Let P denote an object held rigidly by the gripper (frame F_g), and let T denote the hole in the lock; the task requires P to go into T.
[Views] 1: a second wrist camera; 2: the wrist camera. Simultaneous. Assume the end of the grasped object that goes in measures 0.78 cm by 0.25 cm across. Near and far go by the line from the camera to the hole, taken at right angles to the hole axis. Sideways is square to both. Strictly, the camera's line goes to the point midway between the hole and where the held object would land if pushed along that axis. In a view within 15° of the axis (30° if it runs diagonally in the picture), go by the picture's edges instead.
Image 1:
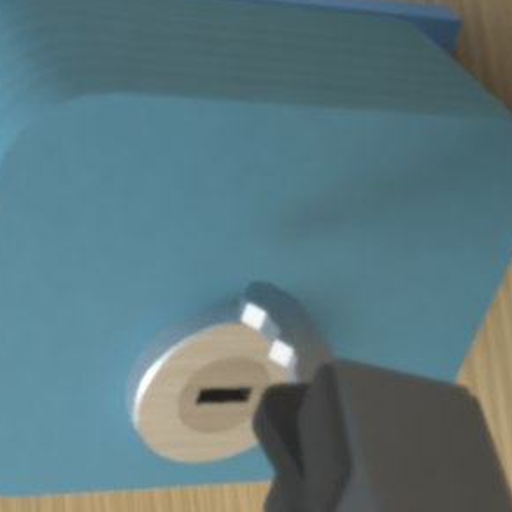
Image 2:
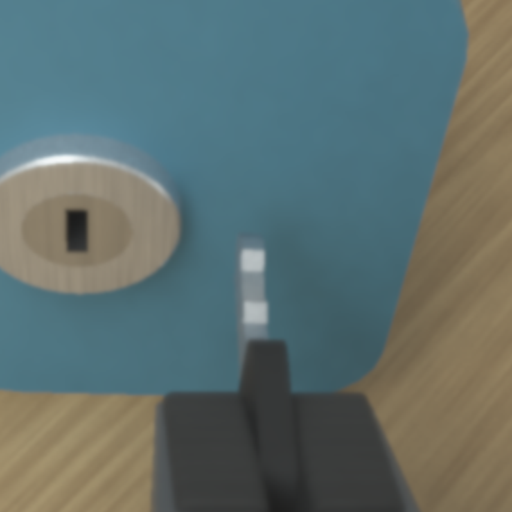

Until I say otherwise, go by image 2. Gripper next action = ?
Move the object 20.6 mm left and 2.3 mm farther from the camera. Then slide it straight in.
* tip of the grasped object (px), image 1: [256, 289]
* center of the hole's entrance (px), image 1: [224, 395]
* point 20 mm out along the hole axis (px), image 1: [282, 499]
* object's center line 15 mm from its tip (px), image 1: [303, 365]
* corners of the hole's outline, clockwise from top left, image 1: [200, 388], [253, 386], [247, 402], [194, 404]
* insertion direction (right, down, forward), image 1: [-0.32, -0.58, 0.75]
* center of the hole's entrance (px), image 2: [76, 231]
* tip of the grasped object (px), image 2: [247, 239]
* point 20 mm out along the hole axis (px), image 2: [70, 363]
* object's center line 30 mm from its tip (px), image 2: [261, 454]
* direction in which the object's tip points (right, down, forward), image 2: [0.05, -0.76, 0.64]
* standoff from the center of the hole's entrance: 3.6 mm
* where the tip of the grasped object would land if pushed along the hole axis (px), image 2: [246, 217]
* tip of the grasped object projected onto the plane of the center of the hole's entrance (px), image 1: [245, 273]
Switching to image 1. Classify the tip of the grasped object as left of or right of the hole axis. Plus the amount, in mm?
right, 10.7 mm
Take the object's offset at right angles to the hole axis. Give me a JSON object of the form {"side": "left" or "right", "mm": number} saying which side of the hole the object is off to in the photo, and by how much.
{"side": "right", "mm": 10.7}
